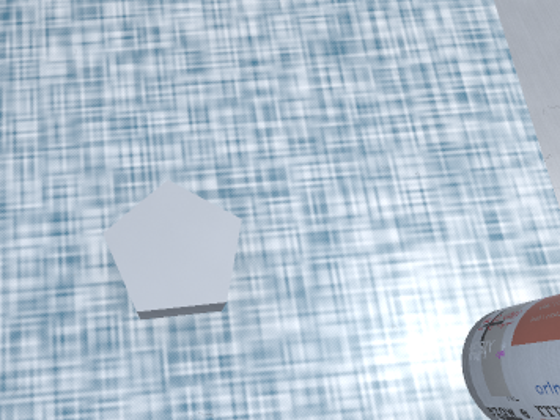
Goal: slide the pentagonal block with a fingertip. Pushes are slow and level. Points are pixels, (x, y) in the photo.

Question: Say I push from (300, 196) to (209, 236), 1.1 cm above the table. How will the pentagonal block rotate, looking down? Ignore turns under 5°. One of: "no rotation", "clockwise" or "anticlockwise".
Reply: no rotation
